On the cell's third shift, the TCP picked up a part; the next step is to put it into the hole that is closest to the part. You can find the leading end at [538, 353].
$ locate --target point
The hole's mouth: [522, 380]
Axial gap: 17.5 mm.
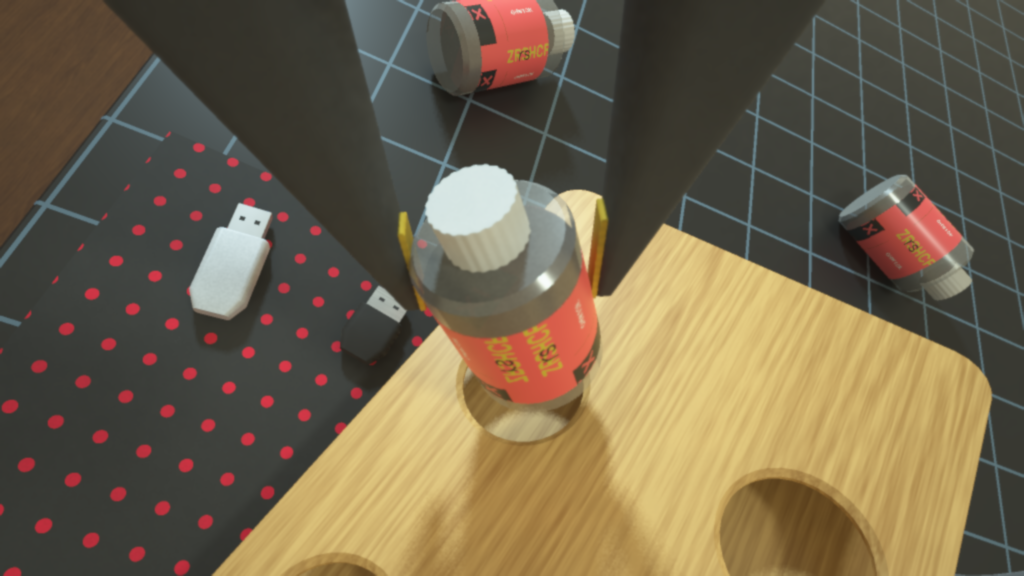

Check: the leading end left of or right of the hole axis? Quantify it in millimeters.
Right, 5.0 mm

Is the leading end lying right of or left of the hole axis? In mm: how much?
Right, 5.0 mm

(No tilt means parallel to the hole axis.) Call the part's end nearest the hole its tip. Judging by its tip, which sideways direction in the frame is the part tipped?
Right

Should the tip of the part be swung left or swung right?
It should be swung left.

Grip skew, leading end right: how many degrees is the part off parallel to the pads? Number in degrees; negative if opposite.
+12
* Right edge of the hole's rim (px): [584, 379]
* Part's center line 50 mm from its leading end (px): [492, 248]
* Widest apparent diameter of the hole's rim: 122 px
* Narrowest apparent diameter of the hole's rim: 110 px
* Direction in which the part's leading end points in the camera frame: [0.25, 0.56, 0.79]
